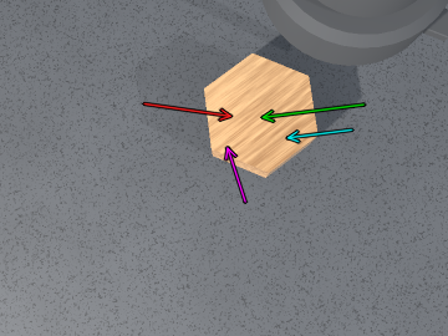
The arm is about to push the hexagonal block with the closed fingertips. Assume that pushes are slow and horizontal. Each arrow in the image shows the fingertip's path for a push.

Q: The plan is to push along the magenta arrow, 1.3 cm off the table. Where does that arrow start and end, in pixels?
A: From (245, 202) to (227, 148)

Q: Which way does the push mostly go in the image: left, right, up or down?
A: up

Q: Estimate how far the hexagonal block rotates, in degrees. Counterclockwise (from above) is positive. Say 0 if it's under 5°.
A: -13
